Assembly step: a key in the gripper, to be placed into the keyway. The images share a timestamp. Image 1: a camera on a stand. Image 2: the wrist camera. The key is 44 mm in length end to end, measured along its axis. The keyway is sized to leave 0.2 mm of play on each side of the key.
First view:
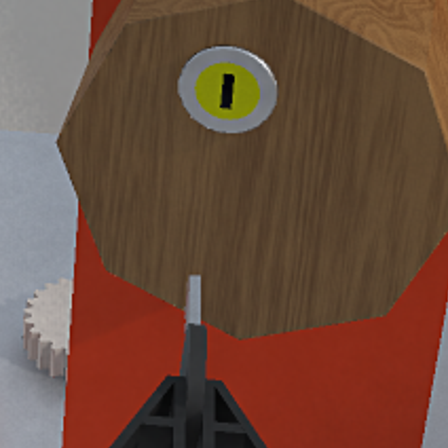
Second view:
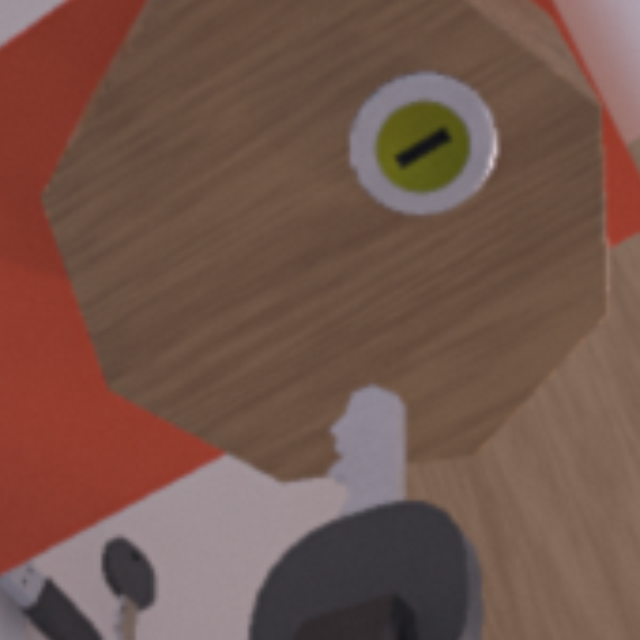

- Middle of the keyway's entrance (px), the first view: (227, 91)
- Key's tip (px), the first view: (193, 280)
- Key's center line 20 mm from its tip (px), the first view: (191, 351)
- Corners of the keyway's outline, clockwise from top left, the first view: (223, 73), (235, 74), (231, 109), (219, 107)
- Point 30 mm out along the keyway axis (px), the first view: (207, 160)
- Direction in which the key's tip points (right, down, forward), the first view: [0.02, -0.65, 0.76]
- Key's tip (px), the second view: (367, 395)
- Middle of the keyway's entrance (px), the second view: (422, 148)
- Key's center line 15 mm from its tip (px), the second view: (365, 492)
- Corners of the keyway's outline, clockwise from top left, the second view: (393, 156), (444, 125), (452, 139), (401, 169)
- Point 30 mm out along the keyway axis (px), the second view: (438, 232)
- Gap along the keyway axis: 55.6 mm
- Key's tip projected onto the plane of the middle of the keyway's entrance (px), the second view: (357, 202)
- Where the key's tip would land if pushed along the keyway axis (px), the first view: (231, 142)
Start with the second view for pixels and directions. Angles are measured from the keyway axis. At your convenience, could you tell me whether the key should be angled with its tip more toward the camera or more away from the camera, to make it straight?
Away
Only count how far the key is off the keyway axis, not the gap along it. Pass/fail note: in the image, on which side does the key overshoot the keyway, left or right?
Left
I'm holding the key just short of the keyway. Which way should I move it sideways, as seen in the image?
Right.
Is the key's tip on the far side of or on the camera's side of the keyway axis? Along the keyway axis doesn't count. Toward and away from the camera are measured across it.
Far side
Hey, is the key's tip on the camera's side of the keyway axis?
No
